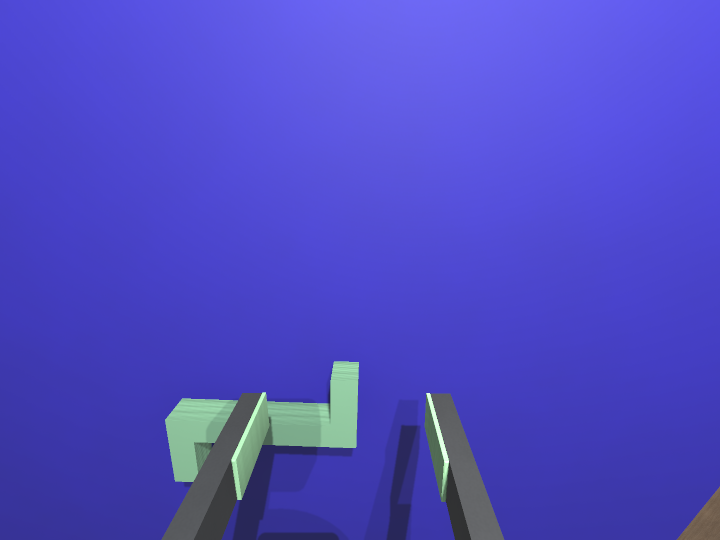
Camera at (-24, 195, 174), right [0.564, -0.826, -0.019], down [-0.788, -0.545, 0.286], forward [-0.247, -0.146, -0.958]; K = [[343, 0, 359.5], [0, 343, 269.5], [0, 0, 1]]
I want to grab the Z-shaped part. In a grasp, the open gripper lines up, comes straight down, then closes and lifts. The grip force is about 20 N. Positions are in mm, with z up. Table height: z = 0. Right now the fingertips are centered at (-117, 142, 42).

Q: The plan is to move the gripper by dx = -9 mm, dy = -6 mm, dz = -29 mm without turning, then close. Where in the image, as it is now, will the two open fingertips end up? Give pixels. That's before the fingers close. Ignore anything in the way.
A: (283, 389) and (414, 390)

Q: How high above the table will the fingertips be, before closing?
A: 13 mm

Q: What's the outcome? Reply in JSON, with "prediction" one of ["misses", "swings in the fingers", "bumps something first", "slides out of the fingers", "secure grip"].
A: {"prediction": "secure grip"}
